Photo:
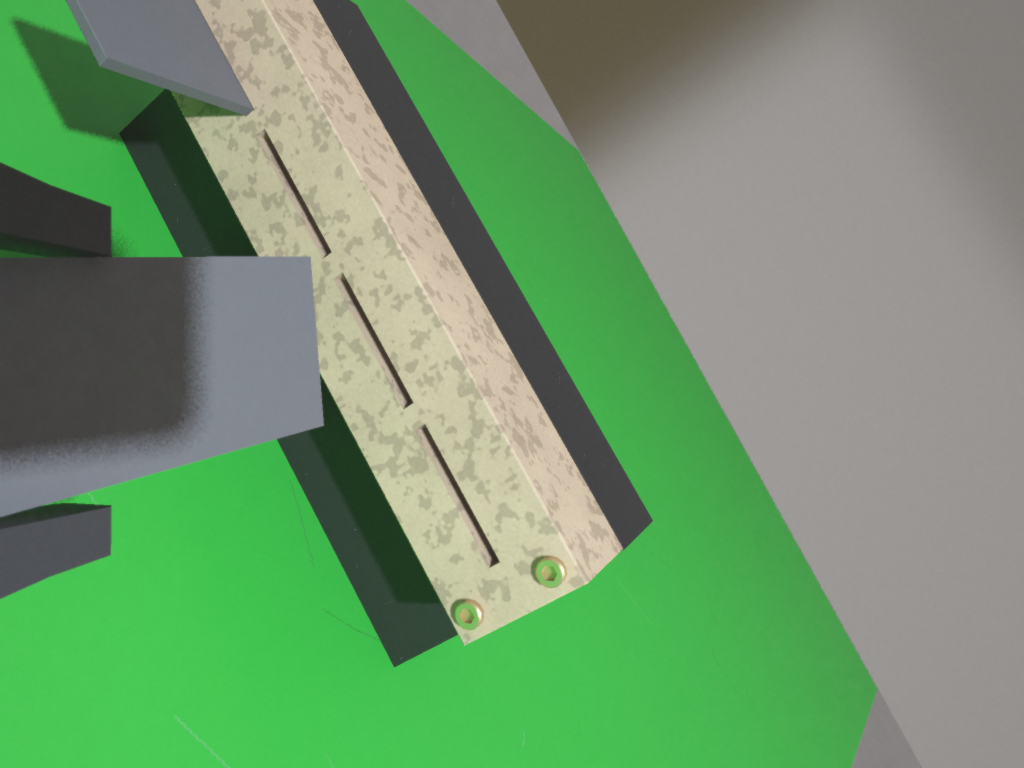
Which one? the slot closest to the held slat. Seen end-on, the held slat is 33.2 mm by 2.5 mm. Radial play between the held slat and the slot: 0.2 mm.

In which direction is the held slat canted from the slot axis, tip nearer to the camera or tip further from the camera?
Nearer
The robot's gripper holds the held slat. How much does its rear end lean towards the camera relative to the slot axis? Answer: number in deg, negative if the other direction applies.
-4
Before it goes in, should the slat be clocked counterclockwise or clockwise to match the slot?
counterclockwise
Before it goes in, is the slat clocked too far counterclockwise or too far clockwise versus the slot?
clockwise
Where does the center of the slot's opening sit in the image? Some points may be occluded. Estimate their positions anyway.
x=372, y=340
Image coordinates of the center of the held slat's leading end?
x=312, y=342
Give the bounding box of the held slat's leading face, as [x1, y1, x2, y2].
[301, 256, 324, 425]
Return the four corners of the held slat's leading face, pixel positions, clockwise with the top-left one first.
x=301, y=256, x=311, y=256, x=324, y=425, x=314, y=425
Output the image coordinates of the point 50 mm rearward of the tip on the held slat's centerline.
x=88, y=374
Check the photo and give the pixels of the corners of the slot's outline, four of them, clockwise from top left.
x=333, y=279, x=342, y=272, x=413, y=402, x=403, y=409
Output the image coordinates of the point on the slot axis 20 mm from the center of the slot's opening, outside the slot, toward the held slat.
x=320, y=342
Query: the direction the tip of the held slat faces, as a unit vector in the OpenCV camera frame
[0.44, -0.14, 0.89]
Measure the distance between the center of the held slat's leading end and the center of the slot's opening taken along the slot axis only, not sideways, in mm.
22.7 mm
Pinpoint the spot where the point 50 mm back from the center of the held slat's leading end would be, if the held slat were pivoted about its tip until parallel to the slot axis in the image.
x=105, y=349
